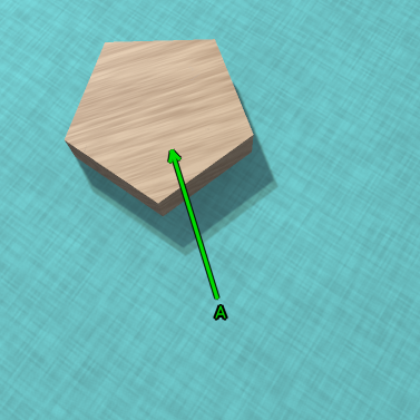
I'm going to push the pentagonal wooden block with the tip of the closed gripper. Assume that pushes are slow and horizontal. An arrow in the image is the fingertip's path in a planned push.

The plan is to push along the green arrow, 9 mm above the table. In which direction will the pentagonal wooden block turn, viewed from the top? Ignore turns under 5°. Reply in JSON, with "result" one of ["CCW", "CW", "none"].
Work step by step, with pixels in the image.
The push goes from (216, 297) to (172, 151).
In the image, it goes mostly up.
The center of mass is at (161, 119).
The push's line passes through the center of mass.
Pushing up, through the center of mass, slides it with almost no turn.
Answer: {"result": "none"}
